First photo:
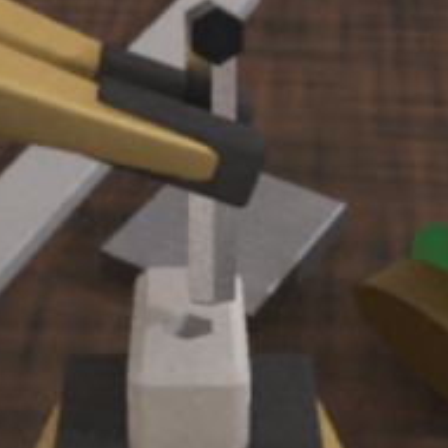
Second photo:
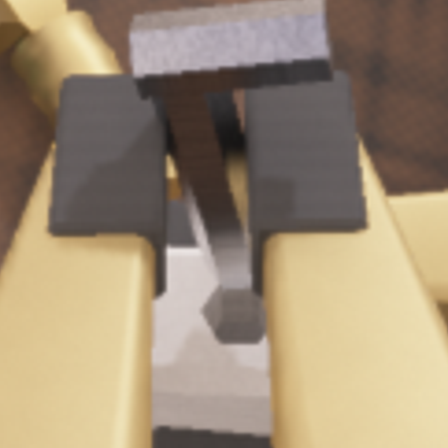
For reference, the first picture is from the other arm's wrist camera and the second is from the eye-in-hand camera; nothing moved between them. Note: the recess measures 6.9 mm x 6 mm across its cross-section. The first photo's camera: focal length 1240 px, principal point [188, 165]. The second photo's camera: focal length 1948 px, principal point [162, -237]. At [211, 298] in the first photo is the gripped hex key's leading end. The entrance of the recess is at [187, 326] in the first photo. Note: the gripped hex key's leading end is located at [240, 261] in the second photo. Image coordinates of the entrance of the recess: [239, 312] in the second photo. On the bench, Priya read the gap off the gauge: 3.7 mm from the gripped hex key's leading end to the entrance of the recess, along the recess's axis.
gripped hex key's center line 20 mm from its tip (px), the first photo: [210, 132]
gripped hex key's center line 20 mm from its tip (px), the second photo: [204, 138]
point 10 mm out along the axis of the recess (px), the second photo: [239, 254]
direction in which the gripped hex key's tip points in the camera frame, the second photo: [0.17, 0.67, 0.72]
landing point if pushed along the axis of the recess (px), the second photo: [240, 282]
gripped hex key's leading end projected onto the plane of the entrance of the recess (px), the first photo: [211, 326]
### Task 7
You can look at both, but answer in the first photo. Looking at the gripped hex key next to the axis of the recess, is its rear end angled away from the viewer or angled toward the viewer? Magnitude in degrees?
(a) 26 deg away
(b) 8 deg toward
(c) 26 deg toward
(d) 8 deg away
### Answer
d
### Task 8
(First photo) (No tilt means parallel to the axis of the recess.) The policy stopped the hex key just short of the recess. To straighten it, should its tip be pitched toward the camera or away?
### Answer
Its tip should be pitched away from the camera.
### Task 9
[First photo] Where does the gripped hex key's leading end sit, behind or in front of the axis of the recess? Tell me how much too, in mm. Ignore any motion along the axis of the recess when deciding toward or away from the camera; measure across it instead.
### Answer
0.0 mm
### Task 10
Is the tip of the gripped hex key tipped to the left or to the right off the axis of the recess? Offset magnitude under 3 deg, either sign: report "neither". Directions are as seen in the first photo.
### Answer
neither
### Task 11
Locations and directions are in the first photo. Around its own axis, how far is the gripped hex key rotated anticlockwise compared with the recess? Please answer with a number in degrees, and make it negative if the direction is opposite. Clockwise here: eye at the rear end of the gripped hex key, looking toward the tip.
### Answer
+3
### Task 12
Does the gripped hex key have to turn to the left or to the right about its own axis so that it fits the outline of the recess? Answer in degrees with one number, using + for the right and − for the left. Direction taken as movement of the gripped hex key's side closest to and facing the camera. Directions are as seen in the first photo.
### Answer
-3
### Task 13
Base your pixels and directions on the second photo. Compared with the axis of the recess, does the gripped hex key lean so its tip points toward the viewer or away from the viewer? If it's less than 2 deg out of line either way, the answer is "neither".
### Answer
neither
